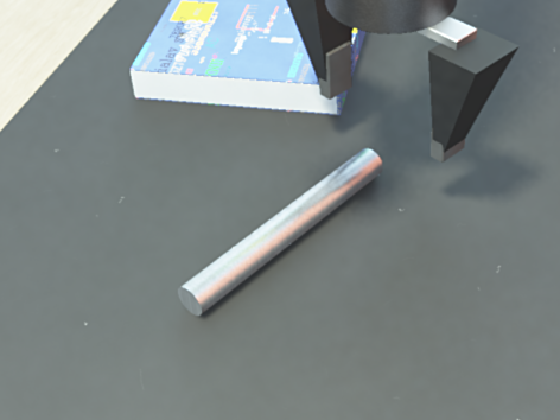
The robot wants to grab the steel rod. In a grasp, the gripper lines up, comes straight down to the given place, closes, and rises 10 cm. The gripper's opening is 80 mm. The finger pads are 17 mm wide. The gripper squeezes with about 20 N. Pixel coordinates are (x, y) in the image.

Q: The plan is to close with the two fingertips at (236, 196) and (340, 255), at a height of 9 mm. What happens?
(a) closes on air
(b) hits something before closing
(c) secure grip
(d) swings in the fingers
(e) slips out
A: c
